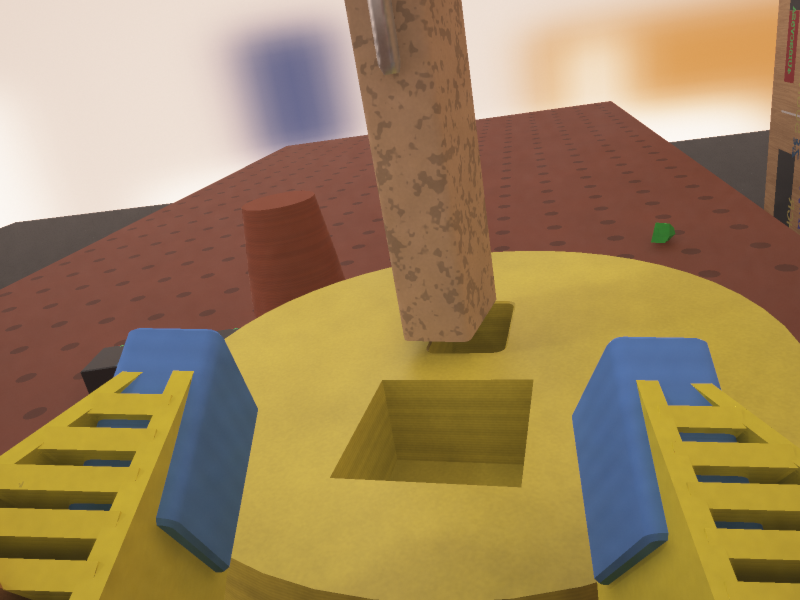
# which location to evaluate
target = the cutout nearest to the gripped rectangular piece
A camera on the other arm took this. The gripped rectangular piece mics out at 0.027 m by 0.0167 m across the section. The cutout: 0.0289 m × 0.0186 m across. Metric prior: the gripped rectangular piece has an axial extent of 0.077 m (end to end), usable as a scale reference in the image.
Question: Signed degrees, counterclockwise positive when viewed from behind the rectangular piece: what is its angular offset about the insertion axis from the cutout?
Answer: -7
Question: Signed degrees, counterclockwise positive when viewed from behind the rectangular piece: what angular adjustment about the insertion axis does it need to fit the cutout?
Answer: +7
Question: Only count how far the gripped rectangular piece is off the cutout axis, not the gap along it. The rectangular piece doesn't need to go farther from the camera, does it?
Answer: Yes, it does.
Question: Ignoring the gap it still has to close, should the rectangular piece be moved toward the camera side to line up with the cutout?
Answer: No
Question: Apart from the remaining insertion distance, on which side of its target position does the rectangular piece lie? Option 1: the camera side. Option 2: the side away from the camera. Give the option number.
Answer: 1
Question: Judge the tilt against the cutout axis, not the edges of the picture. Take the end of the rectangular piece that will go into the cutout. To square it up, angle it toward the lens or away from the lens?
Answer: Away from the lens
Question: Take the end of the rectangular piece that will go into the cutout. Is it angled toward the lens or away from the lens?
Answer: Toward the lens
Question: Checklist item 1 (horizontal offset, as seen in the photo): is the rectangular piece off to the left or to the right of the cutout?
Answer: Left
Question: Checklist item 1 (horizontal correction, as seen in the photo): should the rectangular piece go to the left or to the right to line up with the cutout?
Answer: Right
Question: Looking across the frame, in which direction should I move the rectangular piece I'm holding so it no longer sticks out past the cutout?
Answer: To the right.
